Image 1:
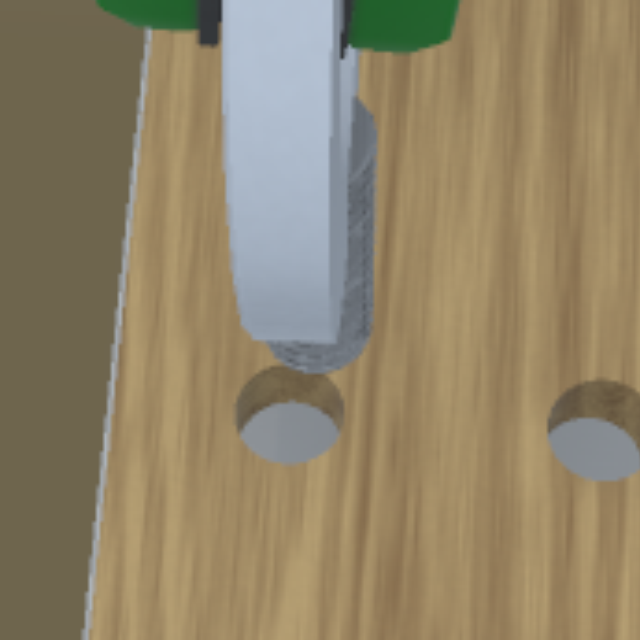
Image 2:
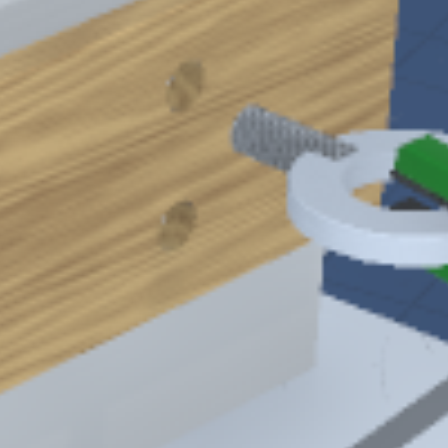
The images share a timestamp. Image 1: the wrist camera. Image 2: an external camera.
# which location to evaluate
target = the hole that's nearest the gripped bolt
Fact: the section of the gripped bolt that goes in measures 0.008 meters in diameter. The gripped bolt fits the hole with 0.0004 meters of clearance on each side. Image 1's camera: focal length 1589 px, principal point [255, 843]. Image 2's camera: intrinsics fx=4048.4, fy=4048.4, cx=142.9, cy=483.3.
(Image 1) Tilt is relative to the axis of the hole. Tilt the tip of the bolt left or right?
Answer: Left
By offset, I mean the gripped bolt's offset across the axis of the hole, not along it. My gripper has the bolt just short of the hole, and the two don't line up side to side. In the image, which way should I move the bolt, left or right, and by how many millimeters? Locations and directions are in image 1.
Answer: Left, 2 mm
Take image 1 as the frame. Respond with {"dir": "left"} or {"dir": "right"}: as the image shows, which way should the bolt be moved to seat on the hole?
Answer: {"dir": "left"}
